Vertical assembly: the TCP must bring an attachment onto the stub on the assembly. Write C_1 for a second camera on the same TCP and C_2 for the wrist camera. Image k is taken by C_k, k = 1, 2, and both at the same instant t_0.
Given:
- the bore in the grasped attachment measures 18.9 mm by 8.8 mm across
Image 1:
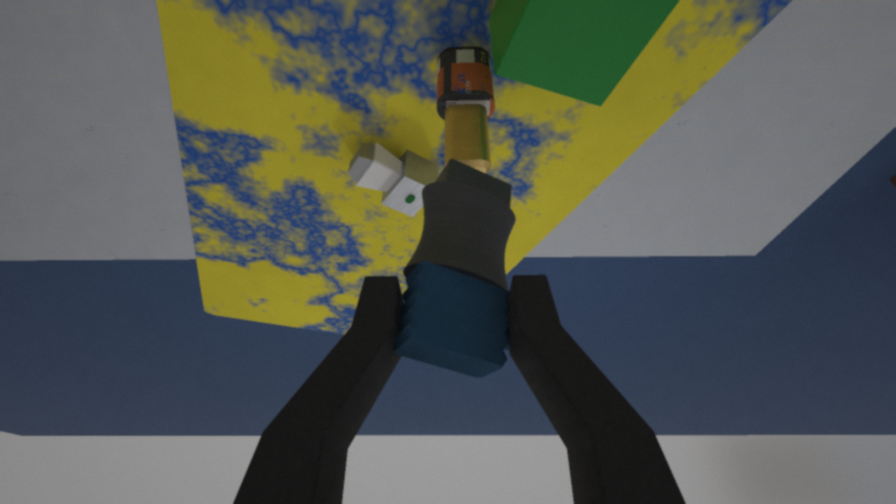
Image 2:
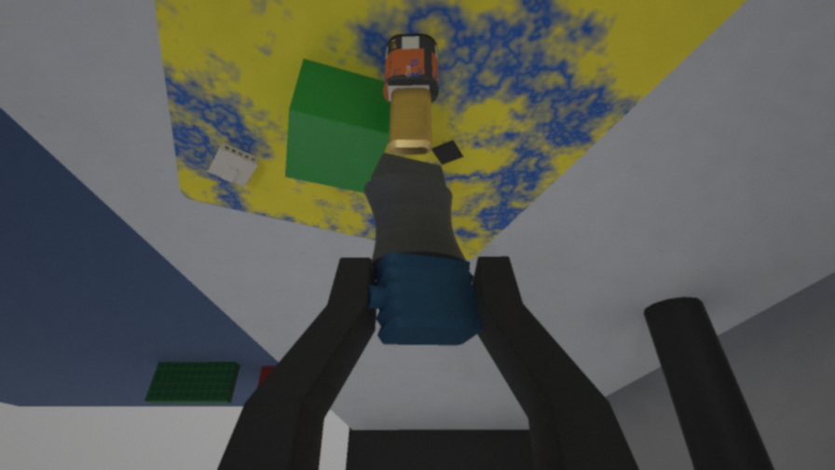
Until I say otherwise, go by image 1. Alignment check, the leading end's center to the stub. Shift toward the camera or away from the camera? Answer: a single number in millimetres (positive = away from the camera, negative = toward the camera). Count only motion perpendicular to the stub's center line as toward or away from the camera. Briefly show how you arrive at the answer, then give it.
Image 1: leading end at [472, 183], stub at [467, 171]
Image 2: leading end at [406, 171], stub at [410, 150]
Let g be the gap along the axis, d the offset away from image 1's camera, and s the offset to the right in image 1
s ≈ 1.7 mm
In image 1 it looks 4.6 mm out along the axis: 0.71 g + 0.7 d - 0.01 s = 4.6
In image 2 it looks 8.1 mm out along the axis: 0.7 g - 0.71 d + 0.07 s = 8.1
Solving: g = 8.9 mm, d = -2.4 mm
Answer: 2.4
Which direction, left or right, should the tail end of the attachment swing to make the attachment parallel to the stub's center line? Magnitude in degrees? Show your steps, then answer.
Leading end at [472, 183]
50 mm back along its center line: [455, 304]
If it were straight, that would be at [478, 306]
The difference has a component of 22.6 px left
At about 3.31 px/mm, that's 22.6 / 3.31 = 6.8 mm
Its tail end leans asin(6.8 / 50) = 8° that way, so its leading end points right
Answer: 8° right
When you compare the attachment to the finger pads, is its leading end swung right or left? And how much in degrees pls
8° right
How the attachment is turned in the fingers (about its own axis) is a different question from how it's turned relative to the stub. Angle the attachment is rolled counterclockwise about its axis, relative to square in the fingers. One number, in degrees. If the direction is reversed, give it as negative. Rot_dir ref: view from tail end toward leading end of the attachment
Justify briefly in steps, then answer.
Across its leading end, its midline runs from [442, 170] to [502, 196]
Square in the fingers, that would run from [439, 180] to [507, 186]
So it's rolled about 26° clockwise
Answer: -26
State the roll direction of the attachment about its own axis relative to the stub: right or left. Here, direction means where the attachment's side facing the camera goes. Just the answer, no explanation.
Right
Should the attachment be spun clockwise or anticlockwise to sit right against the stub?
anticlockwise
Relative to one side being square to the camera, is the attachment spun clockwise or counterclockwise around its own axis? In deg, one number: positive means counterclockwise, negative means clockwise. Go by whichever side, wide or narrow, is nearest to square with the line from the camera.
-22
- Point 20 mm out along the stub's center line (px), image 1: [469, 211]
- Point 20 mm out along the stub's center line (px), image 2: [409, 189]
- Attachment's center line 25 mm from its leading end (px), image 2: [414, 223]
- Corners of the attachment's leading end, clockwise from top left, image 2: [383, 151], [442, 165], [426, 189], [369, 178]
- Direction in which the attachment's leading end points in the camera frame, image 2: [-0.14, -0.83, 0.55]
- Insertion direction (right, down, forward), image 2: [0.00, -0.83, 0.56]
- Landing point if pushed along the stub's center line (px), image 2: [406, 155]
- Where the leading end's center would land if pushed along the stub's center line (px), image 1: [472, 166]
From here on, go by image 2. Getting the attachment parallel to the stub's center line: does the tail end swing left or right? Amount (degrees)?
8° left
